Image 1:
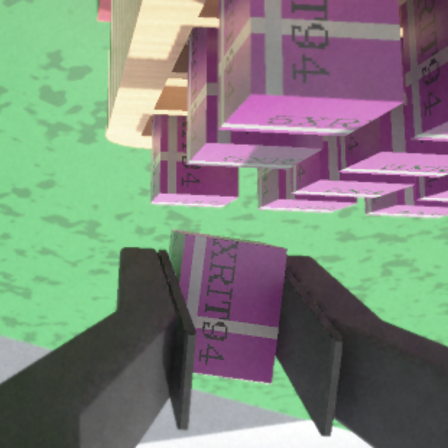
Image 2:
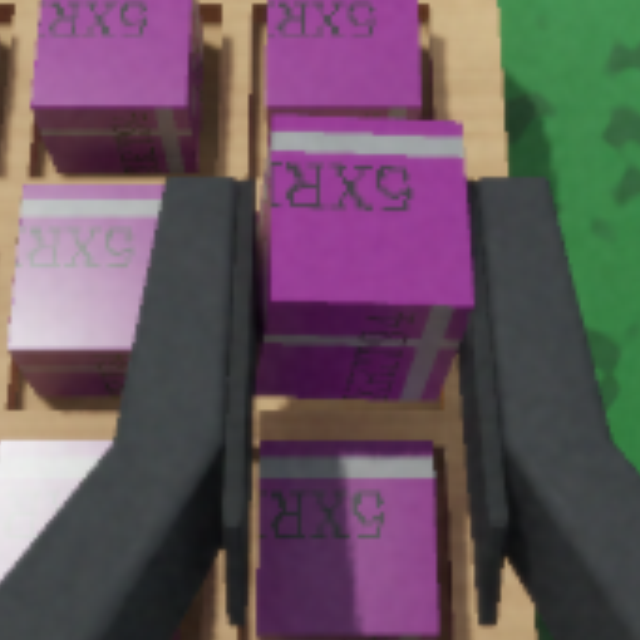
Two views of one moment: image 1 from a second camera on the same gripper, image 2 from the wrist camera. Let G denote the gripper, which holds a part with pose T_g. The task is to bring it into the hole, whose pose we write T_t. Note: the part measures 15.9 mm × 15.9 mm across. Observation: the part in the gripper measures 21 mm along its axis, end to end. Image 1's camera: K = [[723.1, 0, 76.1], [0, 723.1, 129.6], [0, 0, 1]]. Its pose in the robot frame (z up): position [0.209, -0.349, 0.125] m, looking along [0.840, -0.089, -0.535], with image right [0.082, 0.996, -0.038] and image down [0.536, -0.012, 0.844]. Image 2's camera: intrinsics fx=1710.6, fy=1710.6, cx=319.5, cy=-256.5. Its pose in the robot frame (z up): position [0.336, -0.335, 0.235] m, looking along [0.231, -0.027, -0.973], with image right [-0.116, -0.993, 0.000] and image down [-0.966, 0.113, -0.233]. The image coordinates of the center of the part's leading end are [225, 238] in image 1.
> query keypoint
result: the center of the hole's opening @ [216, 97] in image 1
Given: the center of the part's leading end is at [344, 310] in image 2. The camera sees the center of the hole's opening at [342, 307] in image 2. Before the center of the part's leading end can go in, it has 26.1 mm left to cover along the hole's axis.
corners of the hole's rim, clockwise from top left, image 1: [168, 78], [289, 84], [257, 114], [153, 109]
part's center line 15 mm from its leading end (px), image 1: [214, 329]
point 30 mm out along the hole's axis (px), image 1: [215, 263]
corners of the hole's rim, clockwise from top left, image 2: [246, 209], [437, 209], [445, 410], [242, 410]
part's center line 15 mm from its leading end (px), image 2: [362, 237]
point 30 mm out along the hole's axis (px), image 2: [346, 220]
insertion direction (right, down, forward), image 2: [0.00, 0.54, 0.84]
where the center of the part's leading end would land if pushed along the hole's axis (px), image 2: [341, 376]
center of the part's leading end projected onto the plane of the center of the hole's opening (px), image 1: [225, 87]
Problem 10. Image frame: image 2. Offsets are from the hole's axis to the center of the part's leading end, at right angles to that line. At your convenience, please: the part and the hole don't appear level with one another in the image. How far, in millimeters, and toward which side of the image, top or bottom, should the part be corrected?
Toward the top, 7 mm
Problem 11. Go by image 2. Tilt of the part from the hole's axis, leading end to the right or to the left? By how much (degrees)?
5 degrees left
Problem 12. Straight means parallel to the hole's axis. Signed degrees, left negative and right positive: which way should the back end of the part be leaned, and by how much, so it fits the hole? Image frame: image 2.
-5°
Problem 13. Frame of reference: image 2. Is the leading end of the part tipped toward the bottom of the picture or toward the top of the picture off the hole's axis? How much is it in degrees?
8 degrees down
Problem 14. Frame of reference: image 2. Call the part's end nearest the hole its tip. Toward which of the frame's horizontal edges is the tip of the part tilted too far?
Toward the bottom edge
